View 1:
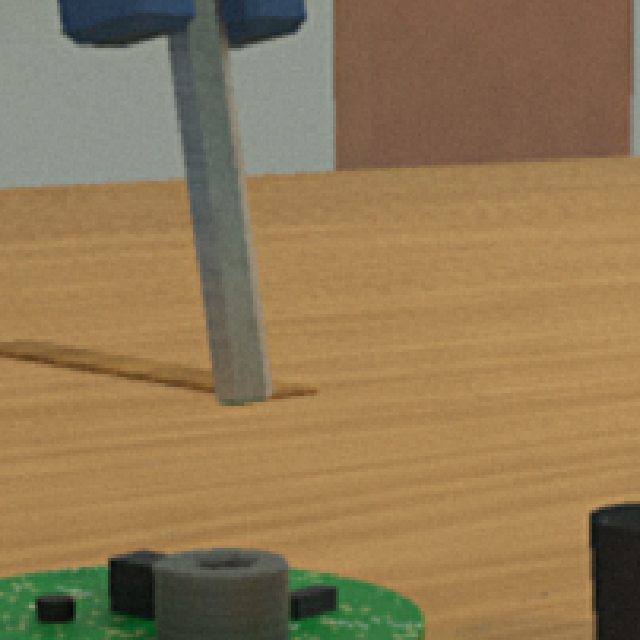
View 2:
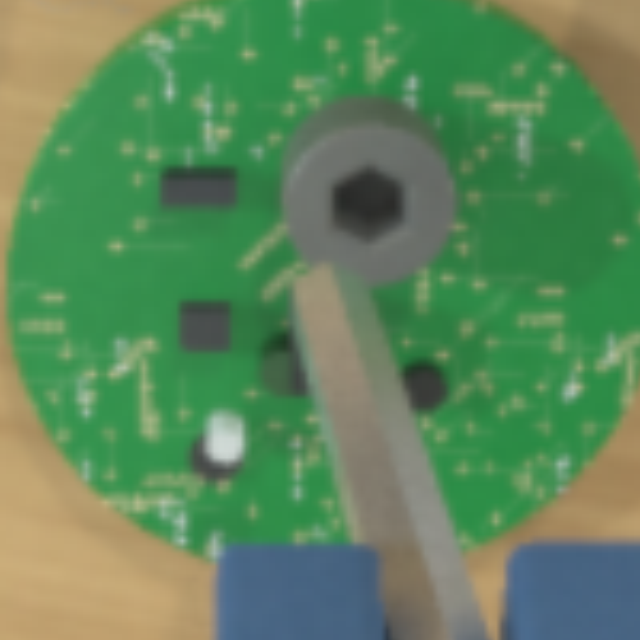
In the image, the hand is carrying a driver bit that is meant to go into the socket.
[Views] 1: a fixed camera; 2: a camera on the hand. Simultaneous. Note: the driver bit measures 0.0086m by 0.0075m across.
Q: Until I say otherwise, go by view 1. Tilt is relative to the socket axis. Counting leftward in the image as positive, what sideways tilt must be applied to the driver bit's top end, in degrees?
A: -6°
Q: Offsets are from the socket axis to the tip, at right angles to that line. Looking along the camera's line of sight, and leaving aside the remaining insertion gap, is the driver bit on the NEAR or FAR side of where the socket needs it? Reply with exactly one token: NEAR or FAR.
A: FAR
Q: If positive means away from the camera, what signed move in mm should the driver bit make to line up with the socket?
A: -5 mm
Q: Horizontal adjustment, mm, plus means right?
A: -4 mm
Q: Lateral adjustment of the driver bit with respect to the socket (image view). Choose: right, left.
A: Left
